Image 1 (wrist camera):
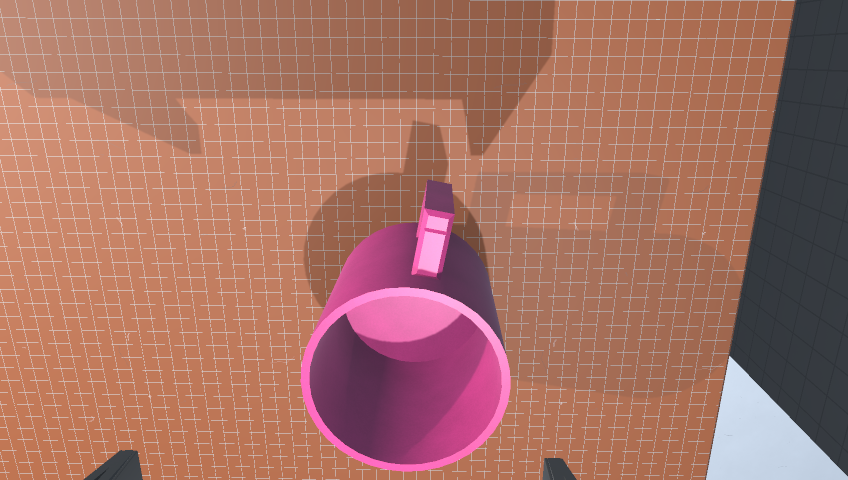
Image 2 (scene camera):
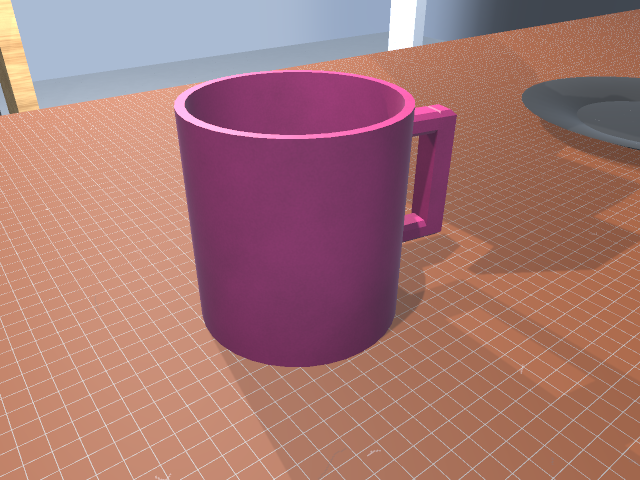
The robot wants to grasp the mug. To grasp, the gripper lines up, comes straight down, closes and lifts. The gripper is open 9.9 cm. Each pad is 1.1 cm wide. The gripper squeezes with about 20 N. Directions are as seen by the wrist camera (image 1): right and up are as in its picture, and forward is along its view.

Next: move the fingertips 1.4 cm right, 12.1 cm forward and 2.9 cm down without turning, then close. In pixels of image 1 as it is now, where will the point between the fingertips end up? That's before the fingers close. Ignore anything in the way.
(408, 426)

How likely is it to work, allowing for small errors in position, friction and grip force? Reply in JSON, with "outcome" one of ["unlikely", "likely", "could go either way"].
{"outcome": "unlikely"}

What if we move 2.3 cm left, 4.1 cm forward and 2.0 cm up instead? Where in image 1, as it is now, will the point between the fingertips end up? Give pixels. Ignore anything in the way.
(287, 354)

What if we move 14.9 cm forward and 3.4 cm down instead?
(383, 419)

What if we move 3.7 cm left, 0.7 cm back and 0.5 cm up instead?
(178, 461)
